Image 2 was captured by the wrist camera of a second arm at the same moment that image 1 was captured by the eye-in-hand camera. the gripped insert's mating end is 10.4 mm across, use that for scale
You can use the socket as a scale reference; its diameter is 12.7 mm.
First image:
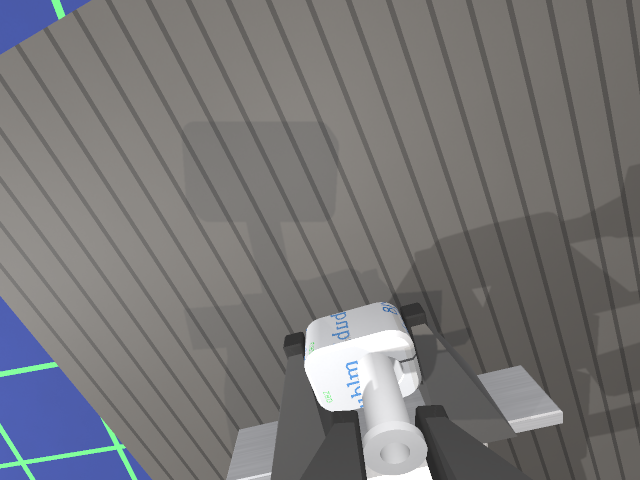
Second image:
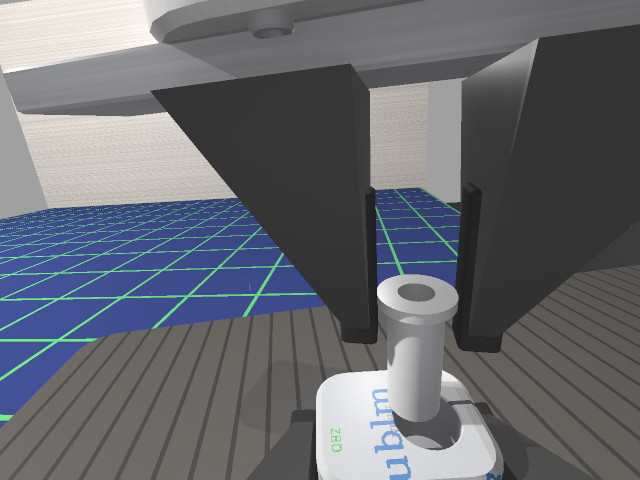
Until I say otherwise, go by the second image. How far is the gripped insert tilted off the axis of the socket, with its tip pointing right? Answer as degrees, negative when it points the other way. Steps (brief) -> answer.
Tip at (413, 399)
20 mm back along its center line: (415, 318)
If it were straight, that would be at (417, 319)
The difference has a component of 2.1 px left
At about 5.7 px/mm, that's 2.1 / 5.7 = 0.4 mm
Its tail end leans asin(0.4 / 20) = 1° that way, so its tip points right
Final answer: 1

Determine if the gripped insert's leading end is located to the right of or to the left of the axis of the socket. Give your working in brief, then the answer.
Tip at (413, 399), socket at (426, 417)
Gap along the axis ≈ 0.5 mm
Pushed straight in, it lands at (413, 401)
Its miss has a component of 14.8 px left
Scale that way ≈ 5.3 px/mm
Offset = 14.8 / 5.3 = 2.8 mm
Final answer: Left

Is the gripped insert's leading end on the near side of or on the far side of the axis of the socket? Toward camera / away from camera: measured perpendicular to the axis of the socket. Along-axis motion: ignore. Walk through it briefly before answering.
The second image: tip at (413, 399), socket at (426, 417)
The first image: tip at (374, 367), socket at (382, 374)
Let g be the gap along the axis, d the offset away from the second image's camera, and s the offset to the right in the second image
s ≈ -2.8 mm
In the second image it looks 2.5 mm out along the axis: 0.64 g + 0.77 d + 0.02 s = 2.5
In the first image it looks -2.3 mm out along the axis: 0.71 g - 0.66 d + 0.23 s = -2.3
Solving: g = 0.4 mm, d = 3.0 mm
Final answer: Far side
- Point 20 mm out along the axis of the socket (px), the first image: (400, 437)
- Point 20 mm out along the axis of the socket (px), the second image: (433, 334)
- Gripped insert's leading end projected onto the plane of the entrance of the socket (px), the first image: (374, 366)

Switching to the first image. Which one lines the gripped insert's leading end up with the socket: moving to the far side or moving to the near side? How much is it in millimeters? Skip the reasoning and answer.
3.7 mm to the far side
